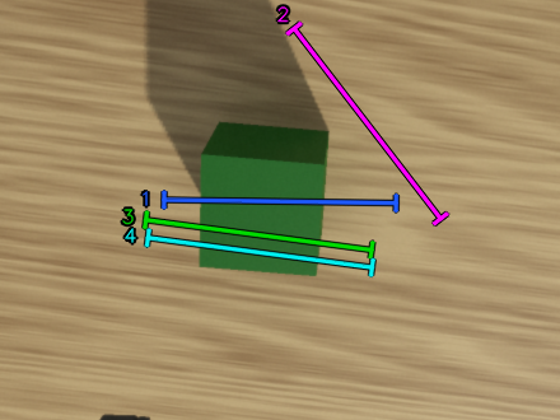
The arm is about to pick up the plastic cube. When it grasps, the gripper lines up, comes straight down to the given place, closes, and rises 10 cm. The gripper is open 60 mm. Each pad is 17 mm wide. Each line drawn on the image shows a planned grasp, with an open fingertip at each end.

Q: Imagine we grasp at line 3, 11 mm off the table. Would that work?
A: Yes
